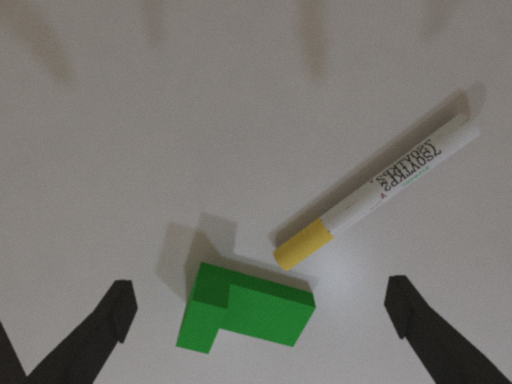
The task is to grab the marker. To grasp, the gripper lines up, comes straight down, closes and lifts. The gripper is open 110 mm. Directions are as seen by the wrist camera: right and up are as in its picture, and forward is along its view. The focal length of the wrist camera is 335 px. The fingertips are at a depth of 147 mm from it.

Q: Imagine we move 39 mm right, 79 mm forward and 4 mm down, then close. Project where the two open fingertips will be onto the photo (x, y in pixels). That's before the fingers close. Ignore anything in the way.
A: (235, 264) and (398, 261)

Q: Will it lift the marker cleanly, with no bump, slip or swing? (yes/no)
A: no
